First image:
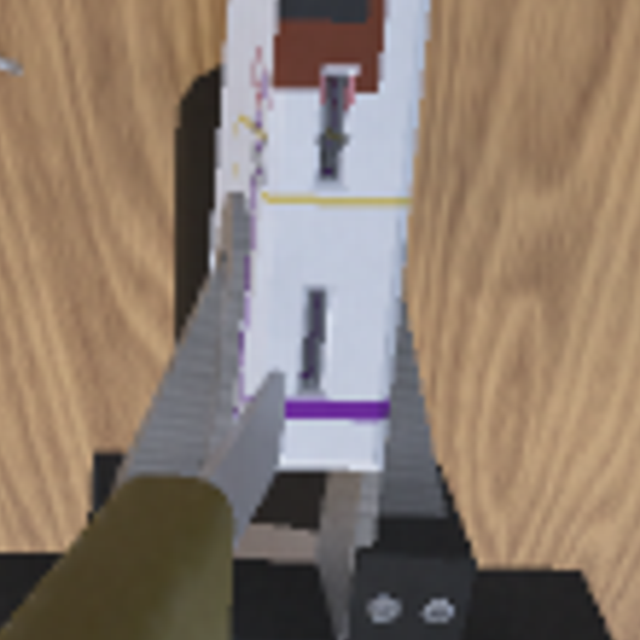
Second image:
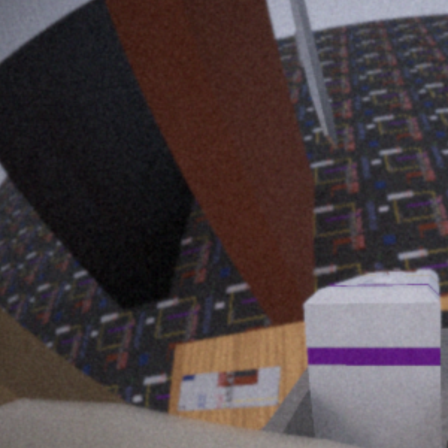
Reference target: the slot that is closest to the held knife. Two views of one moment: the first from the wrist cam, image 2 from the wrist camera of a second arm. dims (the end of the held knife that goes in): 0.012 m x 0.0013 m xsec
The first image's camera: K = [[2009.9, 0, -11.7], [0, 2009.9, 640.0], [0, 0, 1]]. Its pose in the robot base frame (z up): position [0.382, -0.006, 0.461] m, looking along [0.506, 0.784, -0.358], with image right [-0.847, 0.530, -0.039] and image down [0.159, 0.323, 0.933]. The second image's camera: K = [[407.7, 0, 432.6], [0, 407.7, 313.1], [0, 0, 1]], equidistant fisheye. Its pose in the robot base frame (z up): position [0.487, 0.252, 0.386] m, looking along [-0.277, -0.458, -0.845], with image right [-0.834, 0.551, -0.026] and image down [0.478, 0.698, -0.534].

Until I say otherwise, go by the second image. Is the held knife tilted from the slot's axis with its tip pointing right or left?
Right
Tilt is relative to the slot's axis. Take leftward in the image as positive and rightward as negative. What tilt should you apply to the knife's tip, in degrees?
15°
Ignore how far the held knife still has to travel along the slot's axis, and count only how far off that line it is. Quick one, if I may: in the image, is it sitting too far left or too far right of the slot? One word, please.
left
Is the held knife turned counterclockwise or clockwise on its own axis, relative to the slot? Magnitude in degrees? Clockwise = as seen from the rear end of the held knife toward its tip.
2 degrees counterclockwise
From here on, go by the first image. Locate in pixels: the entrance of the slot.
[315, 339]
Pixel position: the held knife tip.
[282, 407]
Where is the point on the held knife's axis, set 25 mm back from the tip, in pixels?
[252, 455]
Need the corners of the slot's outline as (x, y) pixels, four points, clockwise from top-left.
[309, 288], [330, 288], [321, 390], [300, 389]
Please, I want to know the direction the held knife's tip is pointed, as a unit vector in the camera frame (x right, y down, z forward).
[0.26, -0.32, 0.91]
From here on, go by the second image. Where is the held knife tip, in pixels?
[332, 142]
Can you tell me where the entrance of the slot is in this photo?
[378, 281]
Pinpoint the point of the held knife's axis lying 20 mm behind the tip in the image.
[309, 50]
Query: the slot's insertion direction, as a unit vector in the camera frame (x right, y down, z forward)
[0.01, 0.99, 0.15]
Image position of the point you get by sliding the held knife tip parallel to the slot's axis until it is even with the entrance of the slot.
[332, 283]
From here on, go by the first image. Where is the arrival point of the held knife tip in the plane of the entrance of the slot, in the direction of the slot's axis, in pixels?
[255, 363]
